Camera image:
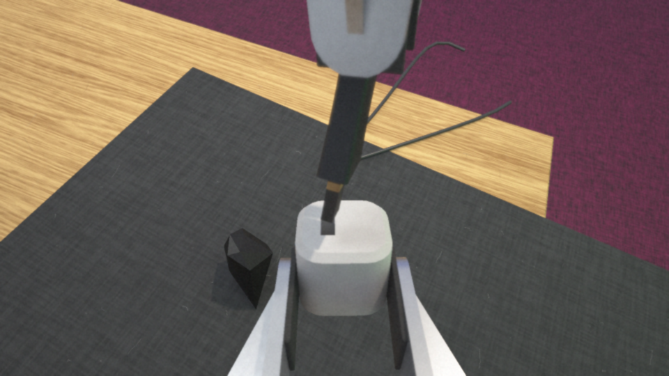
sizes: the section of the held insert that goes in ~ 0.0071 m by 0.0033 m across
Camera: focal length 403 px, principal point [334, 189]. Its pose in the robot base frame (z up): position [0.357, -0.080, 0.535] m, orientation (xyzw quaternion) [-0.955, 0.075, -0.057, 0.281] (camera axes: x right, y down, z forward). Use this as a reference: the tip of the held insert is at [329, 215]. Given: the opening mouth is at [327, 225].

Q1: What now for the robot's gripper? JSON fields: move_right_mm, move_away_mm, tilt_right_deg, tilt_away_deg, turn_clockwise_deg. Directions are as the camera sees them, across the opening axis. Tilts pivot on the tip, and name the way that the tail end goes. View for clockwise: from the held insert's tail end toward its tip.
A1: {"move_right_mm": -0.6, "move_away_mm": 5.9, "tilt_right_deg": -10, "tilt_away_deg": -5, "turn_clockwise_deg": -17}
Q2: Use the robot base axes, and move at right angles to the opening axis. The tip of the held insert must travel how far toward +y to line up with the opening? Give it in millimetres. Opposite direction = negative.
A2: 5.5
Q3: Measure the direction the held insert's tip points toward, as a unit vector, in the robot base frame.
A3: [-0.19, -0.40, -0.90]
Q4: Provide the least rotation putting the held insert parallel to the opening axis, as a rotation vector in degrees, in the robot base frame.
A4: [3, -10, 4]
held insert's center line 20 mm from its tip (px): [343, 149]
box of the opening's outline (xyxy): [320, 217, 335, 235]
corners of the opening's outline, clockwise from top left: [321, 217], [334, 217], [335, 234], [320, 235]
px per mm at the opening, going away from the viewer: 2.2
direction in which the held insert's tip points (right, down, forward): [-0.17, 0.84, 0.51]
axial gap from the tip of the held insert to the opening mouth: 9.1 mm
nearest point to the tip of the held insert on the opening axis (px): [327, 201]
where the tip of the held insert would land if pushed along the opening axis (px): [330, 239]
